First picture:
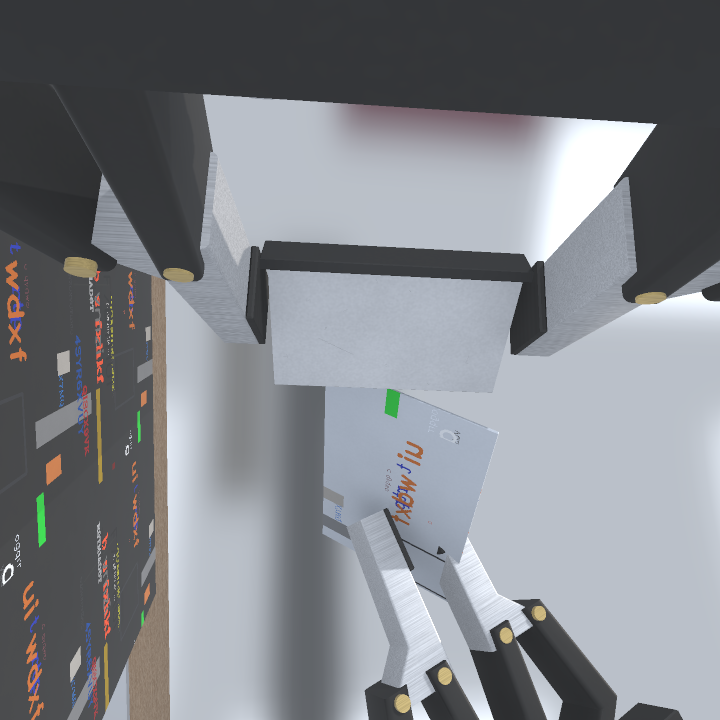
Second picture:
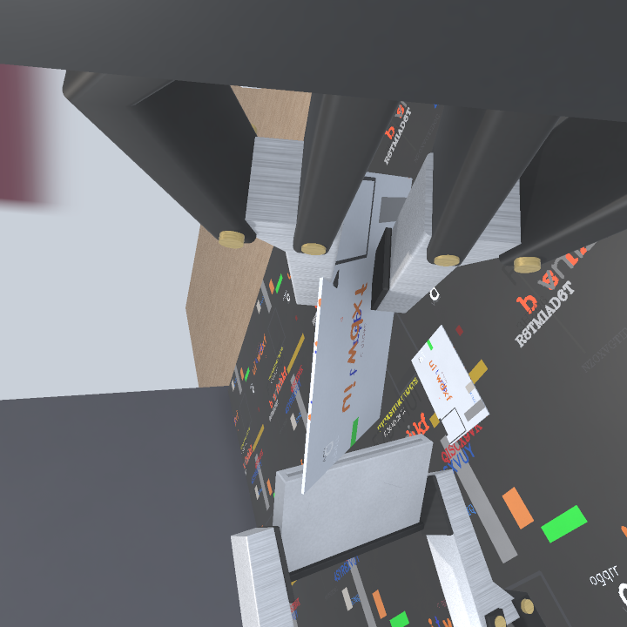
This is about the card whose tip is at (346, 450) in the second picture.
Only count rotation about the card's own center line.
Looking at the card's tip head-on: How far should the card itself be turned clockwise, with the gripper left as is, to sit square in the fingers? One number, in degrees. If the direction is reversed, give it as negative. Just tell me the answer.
29.6
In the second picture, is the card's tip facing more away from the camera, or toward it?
Away
